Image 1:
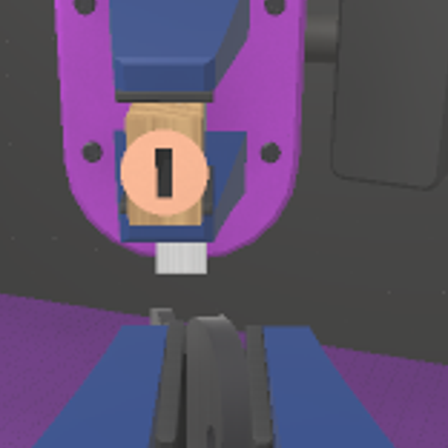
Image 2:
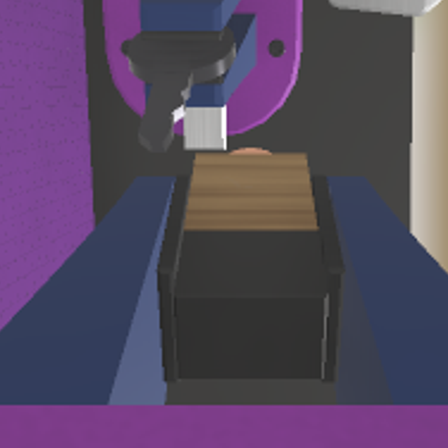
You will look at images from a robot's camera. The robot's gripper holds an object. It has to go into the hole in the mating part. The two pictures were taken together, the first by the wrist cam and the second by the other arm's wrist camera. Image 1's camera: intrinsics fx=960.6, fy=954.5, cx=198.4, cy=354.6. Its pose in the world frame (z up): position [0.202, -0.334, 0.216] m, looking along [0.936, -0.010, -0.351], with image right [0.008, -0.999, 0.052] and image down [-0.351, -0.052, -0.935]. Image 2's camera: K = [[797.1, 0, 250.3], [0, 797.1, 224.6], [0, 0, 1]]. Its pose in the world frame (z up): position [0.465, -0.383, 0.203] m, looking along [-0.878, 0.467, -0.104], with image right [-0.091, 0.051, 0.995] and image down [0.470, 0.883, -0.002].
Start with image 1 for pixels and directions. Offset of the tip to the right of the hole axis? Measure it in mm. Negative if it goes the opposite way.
+2.6
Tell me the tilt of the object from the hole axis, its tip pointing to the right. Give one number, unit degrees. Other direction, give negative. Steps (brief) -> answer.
Tip at [158, 315]
30 mm back along its center line: [202, 398]
If it were straight, that would be at [144, 414]
The difference has a component of 55.1 px to the right
At about 8.42 px/mm, that's 55.1 / 8.42 = 6.5 mm
Its tail end leans asin(6.5 / 30) = 13° that way, so its tip points to the left
So: -13
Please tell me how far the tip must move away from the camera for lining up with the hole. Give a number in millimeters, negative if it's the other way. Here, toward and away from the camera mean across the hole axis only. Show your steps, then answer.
Image 1: tip at [158, 315], hole at [164, 173]
Image 2: tip at [157, 147], hole at [250, 188]
Let g be the gap along the axis, d the offset away from image 1's camera, and s the offset to the right in image 1
s ≈ 2.6 mm
In image 1 it looks 20.4 mm out along the axis: 0.26 g + 0.96 d - 0.03 s = 20.4
In image 2 it looks 7.3 mm out along the axis: 0.42 g - 0.15 d + 0.89 s = 7.3
Solving: g = 17.8 mm, d = 16.5 mm
So: -16.5
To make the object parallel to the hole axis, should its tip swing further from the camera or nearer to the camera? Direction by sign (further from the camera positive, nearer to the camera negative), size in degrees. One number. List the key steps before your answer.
Tip at [158, 315]
30 mm back along its center line: [202, 398]
If it were straight, that would be at [144, 414]
The difference has a component of 21.8 px nearer to the camera
At about 7.34 px/mm, that's 21.8 / 7.34 = 3.0 mm
Its tail end leans asin(3.0 / 30) = 6° that way, so its tip points further from the camera
So: -6
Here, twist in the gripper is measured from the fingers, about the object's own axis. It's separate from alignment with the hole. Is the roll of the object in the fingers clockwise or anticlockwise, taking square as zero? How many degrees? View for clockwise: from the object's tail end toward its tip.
3° clockwise
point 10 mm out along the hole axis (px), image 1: [160, 191]
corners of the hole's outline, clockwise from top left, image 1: [155, 148], [172, 148], [172, 198], [156, 197]
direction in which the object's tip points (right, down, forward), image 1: [-0.21, -0.37, 0.90]
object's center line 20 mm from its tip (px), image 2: [172, 88]
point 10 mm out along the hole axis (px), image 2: [250, 163]
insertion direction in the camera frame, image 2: [0.00, 0.46, -0.89]
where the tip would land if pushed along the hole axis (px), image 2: [145, 189]
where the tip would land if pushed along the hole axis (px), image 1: [164, 272]
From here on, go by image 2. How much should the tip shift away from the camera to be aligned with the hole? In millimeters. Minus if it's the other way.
-2.7
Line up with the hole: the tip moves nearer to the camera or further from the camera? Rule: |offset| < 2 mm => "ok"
nearer
